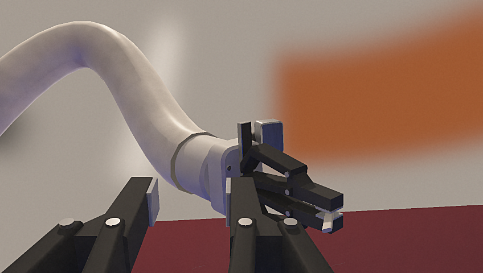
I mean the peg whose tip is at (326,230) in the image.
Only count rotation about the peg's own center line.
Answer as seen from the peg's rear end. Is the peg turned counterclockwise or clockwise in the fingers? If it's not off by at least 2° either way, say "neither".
clockwise
